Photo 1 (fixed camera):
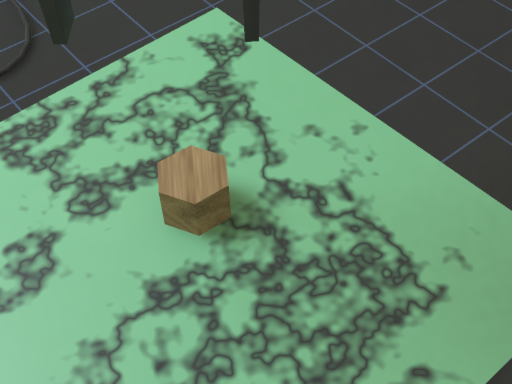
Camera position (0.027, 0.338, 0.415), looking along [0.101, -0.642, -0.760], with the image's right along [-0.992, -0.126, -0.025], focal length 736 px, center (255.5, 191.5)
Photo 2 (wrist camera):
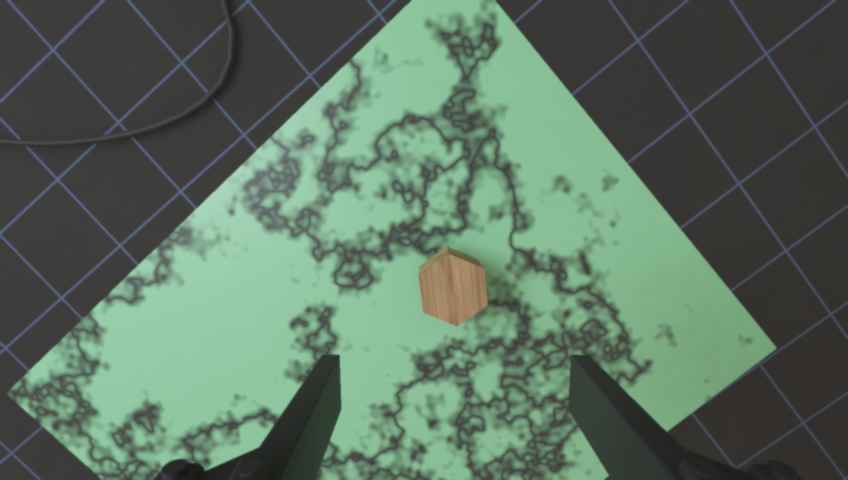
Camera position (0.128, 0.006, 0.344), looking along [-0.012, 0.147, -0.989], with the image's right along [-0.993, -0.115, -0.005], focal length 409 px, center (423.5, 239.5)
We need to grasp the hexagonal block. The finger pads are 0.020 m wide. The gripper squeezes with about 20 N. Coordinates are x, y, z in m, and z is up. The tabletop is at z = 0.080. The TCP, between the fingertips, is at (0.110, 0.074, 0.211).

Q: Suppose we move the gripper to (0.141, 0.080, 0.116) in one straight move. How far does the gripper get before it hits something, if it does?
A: All the way

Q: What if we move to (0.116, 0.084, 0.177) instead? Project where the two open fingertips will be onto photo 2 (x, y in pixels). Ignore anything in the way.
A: (341, 364) and (524, 364)

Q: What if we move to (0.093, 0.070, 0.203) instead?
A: (392, 368) and (610, 369)
